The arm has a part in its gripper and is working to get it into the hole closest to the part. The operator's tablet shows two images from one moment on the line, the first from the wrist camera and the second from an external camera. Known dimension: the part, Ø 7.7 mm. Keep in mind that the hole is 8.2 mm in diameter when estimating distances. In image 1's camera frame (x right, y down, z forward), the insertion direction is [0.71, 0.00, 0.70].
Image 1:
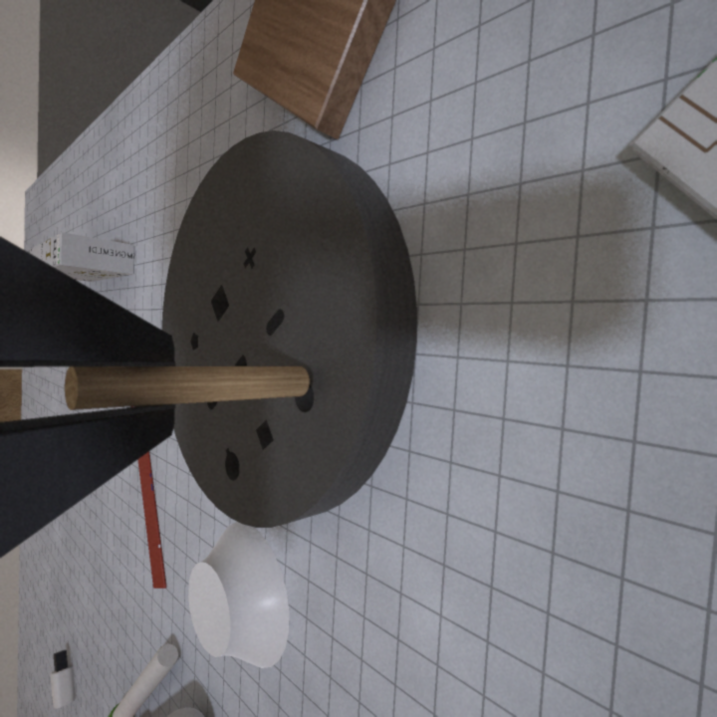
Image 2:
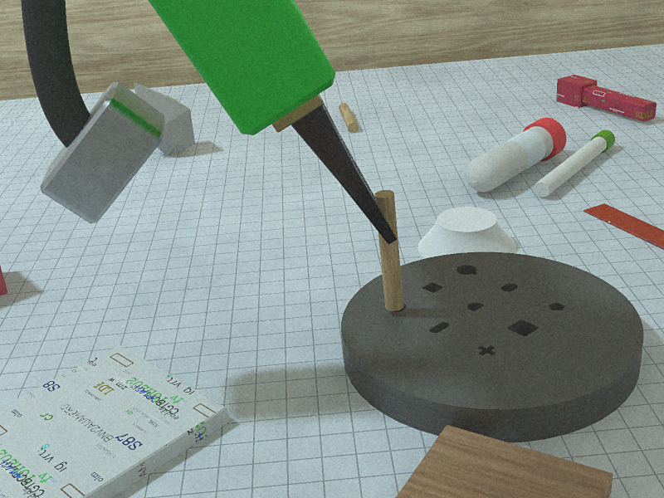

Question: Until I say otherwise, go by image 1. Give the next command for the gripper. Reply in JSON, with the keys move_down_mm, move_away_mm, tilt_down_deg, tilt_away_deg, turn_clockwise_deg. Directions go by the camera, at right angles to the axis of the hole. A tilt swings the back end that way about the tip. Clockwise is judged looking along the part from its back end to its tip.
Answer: {"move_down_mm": 4.2, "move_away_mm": 2.1, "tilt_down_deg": 0, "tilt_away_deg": 2, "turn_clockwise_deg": 0}
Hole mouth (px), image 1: [304, 397]
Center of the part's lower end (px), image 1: [299, 381]
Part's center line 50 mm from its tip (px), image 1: [79, 387]
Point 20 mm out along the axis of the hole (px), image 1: [236, 401]
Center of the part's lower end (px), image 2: [394, 306]
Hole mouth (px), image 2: [396, 306]
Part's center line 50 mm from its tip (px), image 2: [384, 197]
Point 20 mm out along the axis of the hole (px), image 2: [395, 265]
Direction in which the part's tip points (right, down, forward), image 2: [0.11, 0.88, 0.45]
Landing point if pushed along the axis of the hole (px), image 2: [394, 312]
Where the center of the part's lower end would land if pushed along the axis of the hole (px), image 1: [308, 380]
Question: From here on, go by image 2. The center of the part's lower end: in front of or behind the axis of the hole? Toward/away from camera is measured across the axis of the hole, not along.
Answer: In front
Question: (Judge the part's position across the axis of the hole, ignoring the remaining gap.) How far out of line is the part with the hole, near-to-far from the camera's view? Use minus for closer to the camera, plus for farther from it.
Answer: -4.6 mm
